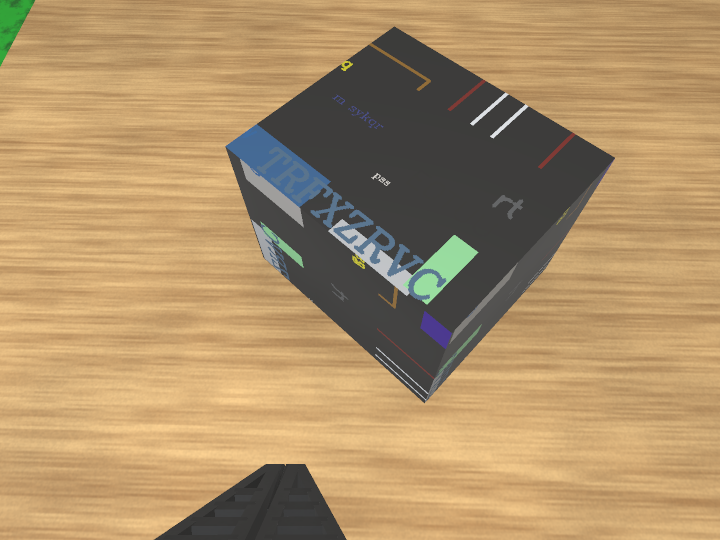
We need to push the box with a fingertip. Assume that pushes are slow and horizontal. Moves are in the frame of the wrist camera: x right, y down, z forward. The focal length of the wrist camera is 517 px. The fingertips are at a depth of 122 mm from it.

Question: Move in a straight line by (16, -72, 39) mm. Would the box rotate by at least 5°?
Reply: Yes.

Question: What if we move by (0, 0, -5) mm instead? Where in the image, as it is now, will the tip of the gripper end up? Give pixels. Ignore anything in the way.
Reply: (282, 507)

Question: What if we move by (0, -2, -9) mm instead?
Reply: (280, 508)

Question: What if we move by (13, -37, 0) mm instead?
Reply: (340, 340)
